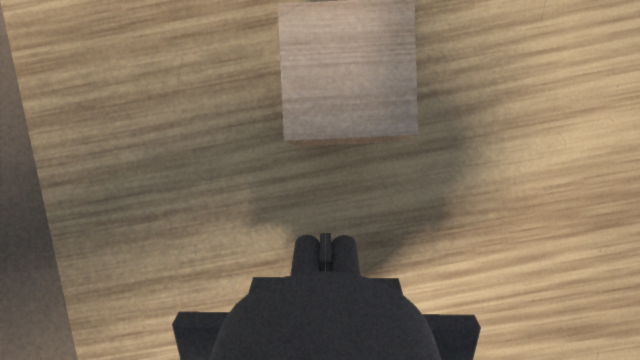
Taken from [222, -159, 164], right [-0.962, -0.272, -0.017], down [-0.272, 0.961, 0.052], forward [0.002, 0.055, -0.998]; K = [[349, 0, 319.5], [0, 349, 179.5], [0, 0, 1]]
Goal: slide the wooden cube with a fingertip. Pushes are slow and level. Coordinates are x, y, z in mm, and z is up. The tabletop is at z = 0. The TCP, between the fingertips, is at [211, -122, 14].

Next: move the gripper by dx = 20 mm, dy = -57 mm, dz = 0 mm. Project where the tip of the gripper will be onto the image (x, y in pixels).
[317, 109]

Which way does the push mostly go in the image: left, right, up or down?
up

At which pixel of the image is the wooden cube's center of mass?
[344, 84]

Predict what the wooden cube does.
It slides, and turns clockwise by about 15° (seen from above).

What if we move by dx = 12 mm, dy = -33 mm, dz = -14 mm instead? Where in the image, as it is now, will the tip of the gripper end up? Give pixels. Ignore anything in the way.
[320, 168]
